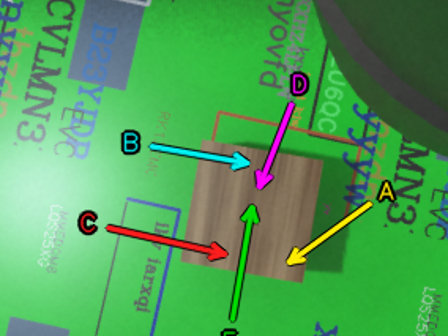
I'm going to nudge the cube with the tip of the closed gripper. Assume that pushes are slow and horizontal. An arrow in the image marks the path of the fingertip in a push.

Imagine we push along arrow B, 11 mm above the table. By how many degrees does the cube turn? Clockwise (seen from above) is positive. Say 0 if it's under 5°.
28
